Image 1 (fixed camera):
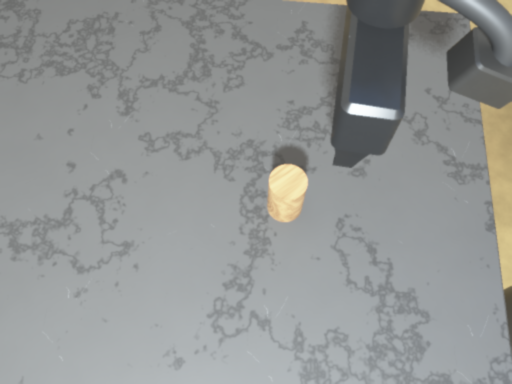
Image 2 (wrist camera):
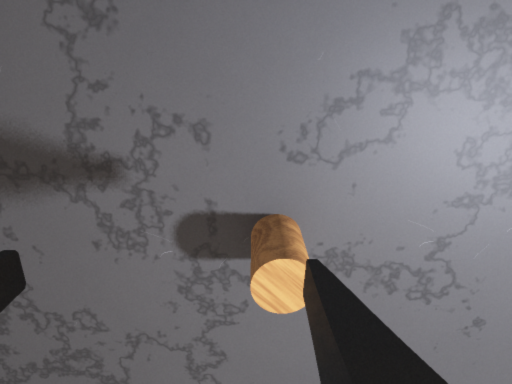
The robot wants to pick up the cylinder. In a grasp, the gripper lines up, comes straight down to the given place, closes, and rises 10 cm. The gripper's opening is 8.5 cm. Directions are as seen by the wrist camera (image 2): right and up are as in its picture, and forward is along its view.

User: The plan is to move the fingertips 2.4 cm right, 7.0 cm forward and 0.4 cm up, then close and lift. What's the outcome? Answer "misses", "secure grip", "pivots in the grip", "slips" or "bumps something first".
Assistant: slips
